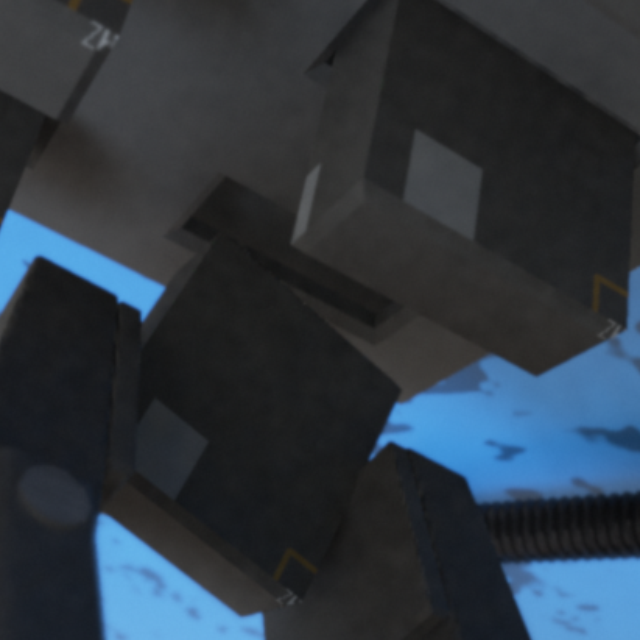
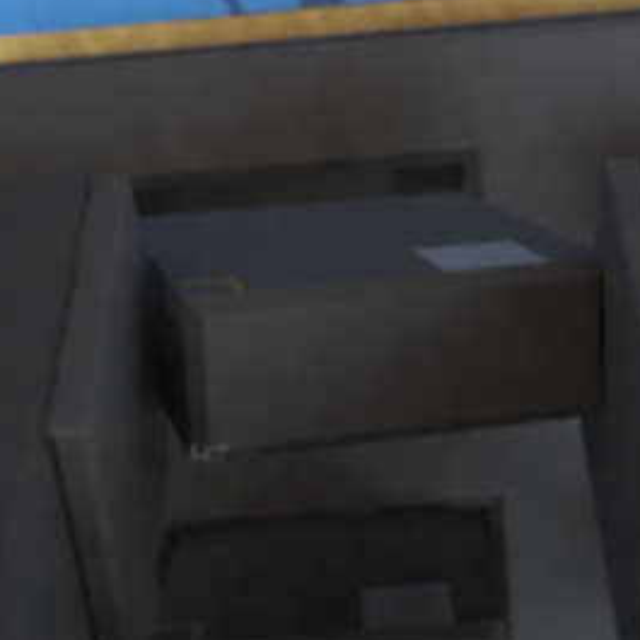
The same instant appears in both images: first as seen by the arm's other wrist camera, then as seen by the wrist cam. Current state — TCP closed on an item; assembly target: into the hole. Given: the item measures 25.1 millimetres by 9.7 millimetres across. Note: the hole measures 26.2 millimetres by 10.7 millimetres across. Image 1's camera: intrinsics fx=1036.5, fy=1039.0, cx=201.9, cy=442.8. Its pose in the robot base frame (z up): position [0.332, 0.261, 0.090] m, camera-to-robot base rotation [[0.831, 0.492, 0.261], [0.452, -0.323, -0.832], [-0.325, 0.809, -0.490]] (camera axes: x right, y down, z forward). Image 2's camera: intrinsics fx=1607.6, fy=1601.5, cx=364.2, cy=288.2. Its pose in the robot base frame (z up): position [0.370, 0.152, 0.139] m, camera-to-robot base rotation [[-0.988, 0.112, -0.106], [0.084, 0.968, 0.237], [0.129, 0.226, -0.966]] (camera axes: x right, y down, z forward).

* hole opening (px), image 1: (303, 266)
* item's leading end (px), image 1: (291, 324)
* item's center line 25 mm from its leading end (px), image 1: (186, 506)
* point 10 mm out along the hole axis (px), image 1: (287, 342)
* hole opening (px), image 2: (302, 246)
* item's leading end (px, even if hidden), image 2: (297, 267)
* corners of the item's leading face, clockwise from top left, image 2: (135, 228), (445, 202), (448, 303), (143, 333)
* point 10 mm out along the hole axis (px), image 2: (297, 275)
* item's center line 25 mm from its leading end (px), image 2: (390, 345)
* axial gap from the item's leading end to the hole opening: 8 mm
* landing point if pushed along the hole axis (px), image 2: (300, 245)
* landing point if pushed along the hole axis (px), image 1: (304, 267)
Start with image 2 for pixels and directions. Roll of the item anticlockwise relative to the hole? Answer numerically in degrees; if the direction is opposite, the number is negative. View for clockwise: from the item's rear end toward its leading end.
-3
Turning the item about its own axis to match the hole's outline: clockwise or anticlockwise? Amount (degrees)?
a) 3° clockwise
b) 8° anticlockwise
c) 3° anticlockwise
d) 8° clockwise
c
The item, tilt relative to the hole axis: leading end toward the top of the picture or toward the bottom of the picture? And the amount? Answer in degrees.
down, 2°
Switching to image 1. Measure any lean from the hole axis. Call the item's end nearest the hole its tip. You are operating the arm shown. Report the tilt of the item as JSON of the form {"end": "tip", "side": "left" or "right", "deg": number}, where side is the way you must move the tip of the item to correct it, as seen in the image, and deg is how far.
{"end": "tip", "side": "left", "deg": 14}
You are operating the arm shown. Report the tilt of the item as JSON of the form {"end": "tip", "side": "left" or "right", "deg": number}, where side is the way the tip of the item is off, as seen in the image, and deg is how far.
{"end": "tip", "side": "right", "deg": 14}
